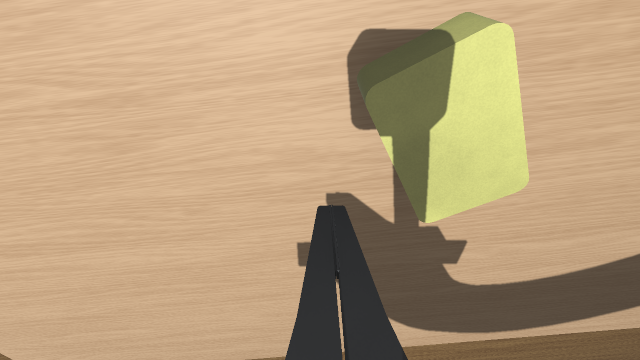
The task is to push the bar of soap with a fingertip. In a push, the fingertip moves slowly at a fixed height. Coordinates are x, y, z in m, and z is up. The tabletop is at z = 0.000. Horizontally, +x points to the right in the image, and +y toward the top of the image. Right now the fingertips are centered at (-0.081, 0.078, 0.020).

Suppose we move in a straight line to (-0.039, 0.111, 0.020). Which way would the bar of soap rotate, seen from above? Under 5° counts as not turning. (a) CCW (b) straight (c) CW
b
